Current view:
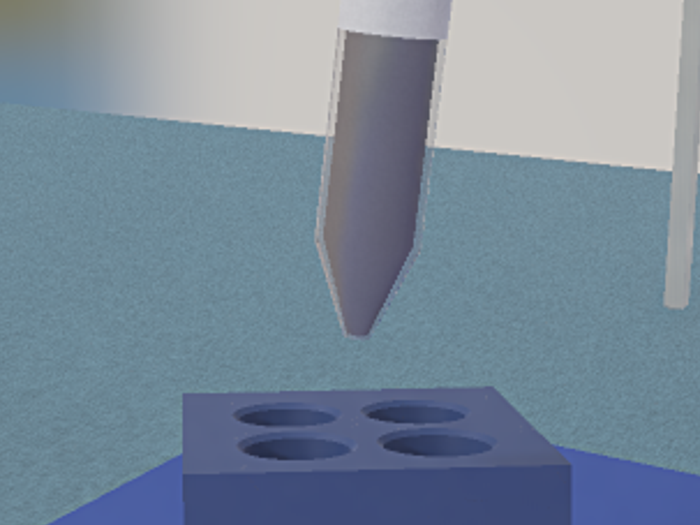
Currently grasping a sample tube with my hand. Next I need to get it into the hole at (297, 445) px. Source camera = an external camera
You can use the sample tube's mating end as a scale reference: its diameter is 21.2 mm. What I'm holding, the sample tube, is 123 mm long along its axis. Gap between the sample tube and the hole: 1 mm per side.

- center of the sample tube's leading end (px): [356, 336]
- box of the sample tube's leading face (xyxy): [343, 333, 369, 340]
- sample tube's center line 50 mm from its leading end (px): [385, 89]
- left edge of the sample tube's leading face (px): [343, 335]
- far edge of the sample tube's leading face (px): [356, 333]
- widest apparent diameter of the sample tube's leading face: 26 px
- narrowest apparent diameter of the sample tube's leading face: 7 px
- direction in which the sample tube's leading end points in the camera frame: [-0.10, 0.97, 0.22]
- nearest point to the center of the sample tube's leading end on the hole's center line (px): [296, 326]
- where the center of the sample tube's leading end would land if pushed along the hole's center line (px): [357, 460]
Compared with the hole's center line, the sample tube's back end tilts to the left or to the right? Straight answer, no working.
right
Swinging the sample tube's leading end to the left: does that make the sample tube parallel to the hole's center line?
no
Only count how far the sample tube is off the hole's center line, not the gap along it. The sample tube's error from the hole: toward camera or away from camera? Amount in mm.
Toward camera, 13.3 mm.
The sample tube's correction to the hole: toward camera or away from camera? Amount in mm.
Away from camera, 13.3 mm.
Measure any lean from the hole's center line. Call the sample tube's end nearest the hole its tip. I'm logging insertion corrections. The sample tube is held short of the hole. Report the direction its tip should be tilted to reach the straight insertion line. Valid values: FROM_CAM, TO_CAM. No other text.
TO_CAM
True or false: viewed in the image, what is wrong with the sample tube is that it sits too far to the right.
True
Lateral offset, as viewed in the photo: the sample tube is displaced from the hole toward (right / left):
Right
